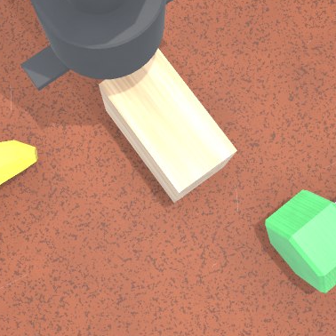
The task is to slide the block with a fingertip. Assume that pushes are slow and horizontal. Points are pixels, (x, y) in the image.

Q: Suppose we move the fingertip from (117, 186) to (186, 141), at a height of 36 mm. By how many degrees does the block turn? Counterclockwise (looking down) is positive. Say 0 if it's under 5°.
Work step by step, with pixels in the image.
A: In the image, it goes mostly right.
The center of mass is at (165, 128).
The push's line passes below the center of mass.
Pushing right, below the center of mass, turns it counterclockwise.
Answer: 40
